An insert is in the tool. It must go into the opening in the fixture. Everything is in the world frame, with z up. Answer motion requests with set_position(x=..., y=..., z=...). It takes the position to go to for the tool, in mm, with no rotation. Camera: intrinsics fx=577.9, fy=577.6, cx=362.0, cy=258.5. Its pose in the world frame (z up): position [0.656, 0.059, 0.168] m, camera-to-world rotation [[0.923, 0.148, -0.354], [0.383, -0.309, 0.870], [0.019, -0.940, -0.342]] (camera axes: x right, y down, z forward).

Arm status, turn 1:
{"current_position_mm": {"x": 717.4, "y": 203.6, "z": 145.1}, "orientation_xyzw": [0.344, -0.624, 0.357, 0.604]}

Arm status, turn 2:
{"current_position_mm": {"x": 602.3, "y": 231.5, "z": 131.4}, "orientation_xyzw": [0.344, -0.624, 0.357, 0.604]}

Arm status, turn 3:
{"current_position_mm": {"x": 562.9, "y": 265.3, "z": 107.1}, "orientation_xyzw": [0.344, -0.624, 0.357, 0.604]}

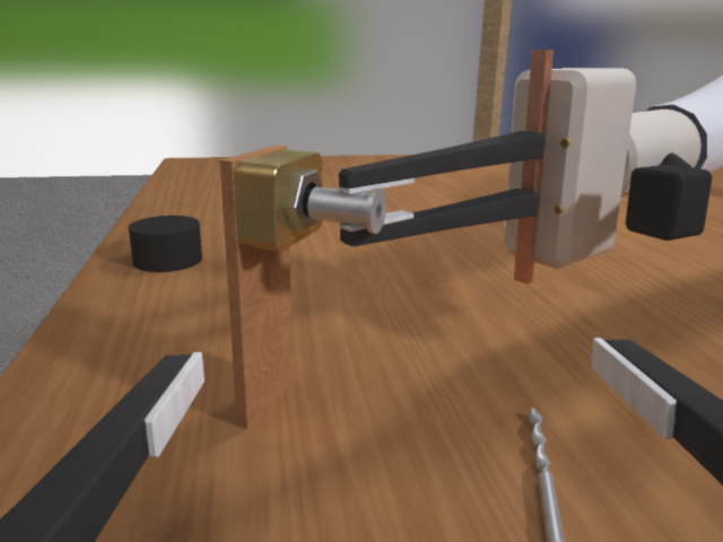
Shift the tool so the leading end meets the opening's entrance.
set_position(x=560.6, y=265.6, z=108.0)

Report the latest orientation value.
[0.344, -0.624, 0.357, 0.604]

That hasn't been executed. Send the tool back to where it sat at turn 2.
set_position(x=602.3, y=231.5, z=131.4)
